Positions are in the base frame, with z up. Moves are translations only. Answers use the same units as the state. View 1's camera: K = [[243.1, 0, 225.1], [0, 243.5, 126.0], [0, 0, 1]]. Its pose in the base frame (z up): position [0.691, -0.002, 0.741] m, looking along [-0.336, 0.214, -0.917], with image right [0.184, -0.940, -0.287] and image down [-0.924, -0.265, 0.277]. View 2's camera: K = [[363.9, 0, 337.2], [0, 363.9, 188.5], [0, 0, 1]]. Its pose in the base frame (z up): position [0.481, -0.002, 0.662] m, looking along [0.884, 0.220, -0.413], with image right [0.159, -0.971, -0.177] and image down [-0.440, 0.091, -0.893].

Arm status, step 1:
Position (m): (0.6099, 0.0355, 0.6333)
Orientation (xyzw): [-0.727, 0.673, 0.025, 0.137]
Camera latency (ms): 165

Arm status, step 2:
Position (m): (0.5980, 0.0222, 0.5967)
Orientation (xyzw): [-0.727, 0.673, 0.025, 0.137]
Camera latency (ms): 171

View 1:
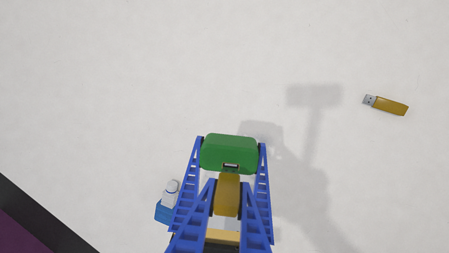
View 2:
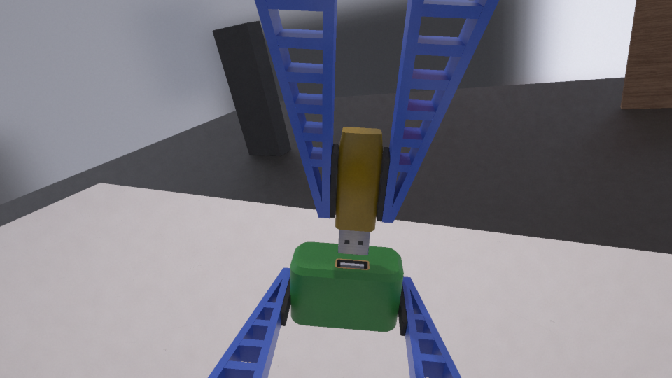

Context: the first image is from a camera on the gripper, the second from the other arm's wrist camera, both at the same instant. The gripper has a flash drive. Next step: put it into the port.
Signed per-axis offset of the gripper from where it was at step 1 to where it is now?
(-0.0119, -0.0133, -0.0366)

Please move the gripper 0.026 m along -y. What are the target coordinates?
(0.5980, -0.0038, 0.5967)
